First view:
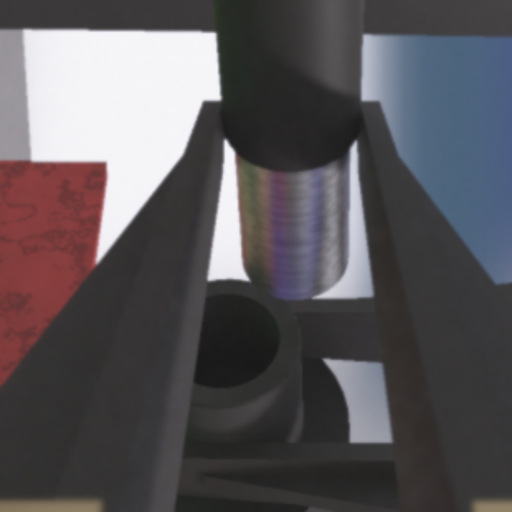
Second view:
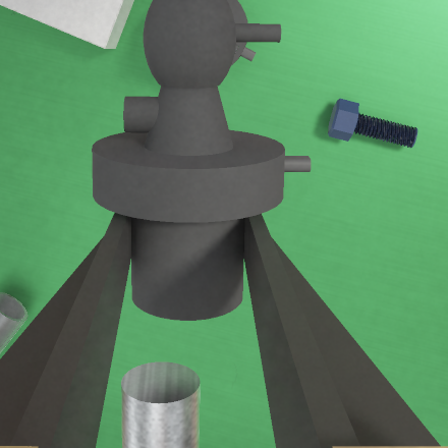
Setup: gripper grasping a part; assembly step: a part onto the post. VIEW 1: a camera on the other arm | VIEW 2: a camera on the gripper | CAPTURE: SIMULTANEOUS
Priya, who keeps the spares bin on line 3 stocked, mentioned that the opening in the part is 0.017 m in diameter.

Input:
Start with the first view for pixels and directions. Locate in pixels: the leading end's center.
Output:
(223, 339)
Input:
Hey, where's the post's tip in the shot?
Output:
(295, 256)
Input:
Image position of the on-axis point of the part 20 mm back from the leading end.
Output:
(230, 414)
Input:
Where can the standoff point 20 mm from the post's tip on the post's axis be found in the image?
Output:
(297, 339)
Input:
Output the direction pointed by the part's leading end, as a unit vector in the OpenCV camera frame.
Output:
[-0.01, -0.78, -0.63]
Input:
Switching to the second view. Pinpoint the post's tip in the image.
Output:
(160, 381)
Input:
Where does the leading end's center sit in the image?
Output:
(187, 296)
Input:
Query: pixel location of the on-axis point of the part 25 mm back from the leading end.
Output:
(188, 181)
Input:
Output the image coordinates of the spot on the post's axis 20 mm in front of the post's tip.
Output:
(160, 287)
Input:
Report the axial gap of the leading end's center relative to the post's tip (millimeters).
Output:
13.4 mm
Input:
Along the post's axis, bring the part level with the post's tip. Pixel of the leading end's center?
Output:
(186, 355)
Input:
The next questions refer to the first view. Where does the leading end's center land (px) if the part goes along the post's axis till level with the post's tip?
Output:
(218, 282)
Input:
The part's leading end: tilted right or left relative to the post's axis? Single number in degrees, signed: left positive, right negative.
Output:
0.0
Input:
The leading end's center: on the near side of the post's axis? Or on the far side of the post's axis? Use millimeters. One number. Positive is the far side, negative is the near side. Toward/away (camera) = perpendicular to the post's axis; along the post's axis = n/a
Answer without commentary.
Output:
-3.8
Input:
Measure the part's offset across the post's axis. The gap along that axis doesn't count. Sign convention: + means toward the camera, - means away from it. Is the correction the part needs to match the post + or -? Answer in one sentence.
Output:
The correction is -.
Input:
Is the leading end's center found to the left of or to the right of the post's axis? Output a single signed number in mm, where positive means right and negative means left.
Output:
-11.3
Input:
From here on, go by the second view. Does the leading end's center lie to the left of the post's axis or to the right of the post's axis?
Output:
right
